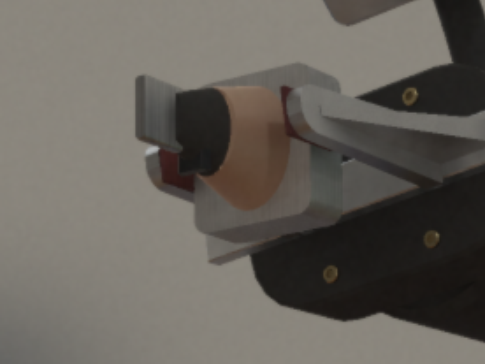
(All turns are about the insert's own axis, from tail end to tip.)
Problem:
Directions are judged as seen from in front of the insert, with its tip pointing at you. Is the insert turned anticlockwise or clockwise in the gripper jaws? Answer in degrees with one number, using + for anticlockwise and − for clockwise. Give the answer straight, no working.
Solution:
-7
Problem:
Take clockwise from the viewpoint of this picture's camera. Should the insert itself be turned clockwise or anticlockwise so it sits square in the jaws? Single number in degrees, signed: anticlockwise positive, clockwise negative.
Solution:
7
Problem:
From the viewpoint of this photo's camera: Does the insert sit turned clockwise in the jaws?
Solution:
yes
